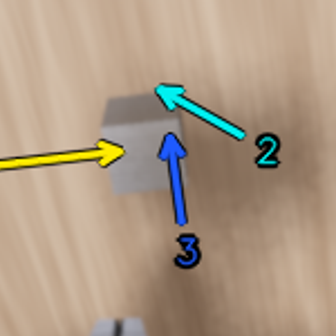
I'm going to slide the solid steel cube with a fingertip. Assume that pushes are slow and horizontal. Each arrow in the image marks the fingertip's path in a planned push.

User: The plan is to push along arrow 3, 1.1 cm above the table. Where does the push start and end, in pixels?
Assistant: From (181, 221) to (170, 137)

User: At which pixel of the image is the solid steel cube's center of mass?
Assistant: (146, 141)

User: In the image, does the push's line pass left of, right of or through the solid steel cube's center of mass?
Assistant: Right of it

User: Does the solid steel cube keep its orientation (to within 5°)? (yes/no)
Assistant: no
